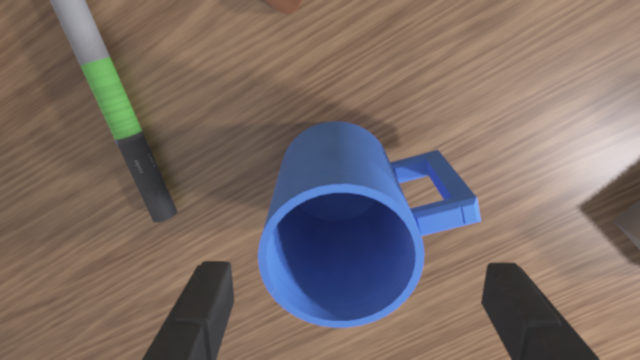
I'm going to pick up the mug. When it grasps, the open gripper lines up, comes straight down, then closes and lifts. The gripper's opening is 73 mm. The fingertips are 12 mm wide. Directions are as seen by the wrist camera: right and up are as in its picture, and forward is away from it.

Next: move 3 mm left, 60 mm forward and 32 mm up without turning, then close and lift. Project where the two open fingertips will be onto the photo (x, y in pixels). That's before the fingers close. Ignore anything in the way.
(252, 176) and (422, 176)

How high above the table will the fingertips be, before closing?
83 mm

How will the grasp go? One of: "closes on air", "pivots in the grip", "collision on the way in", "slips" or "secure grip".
slips
